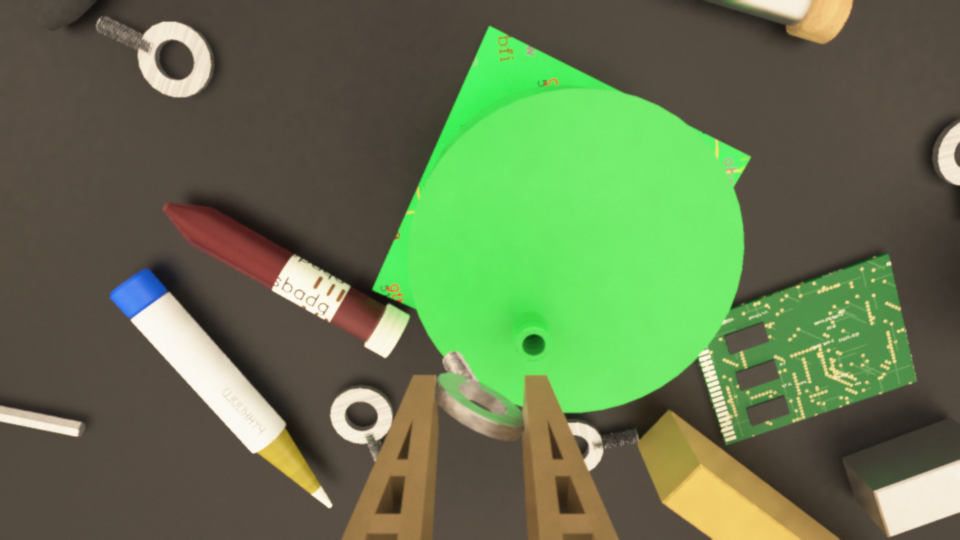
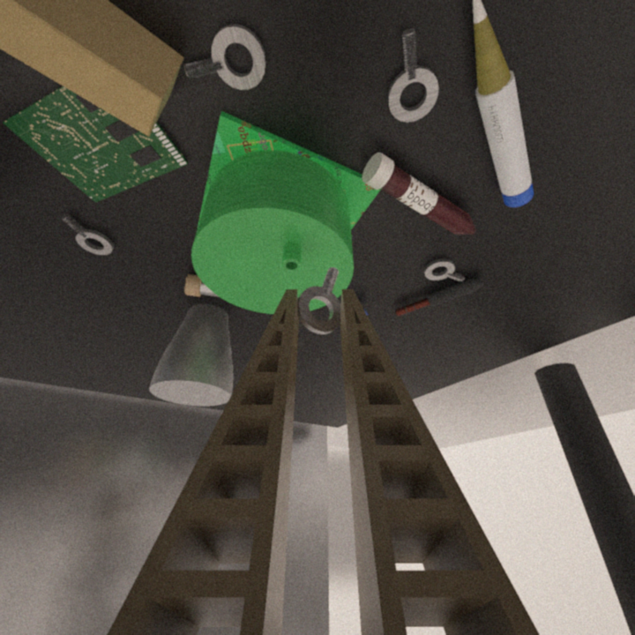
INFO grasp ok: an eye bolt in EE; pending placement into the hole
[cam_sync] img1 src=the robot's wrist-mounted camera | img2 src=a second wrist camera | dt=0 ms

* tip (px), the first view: (452, 360)
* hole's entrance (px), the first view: (533, 345)
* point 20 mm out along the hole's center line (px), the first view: (541, 381)
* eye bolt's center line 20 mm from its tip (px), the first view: (476, 400)
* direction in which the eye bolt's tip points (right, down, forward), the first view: [-0.28, -0.30, 0.91]
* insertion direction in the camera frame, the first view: [0.00, -0.29, 0.96]
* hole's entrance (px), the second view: (291, 265)
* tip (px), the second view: (333, 270)
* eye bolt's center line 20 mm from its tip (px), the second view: (321, 305)
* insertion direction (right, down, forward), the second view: [0.00, -0.85, 0.53]
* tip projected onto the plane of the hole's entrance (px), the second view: (333, 263)
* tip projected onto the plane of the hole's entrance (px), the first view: (453, 352)
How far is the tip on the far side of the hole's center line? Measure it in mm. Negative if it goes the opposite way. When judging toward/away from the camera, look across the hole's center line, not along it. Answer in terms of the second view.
-2.4
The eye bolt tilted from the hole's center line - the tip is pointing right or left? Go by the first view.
left
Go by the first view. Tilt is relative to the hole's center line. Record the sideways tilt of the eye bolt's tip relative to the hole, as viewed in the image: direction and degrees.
Left, 16°
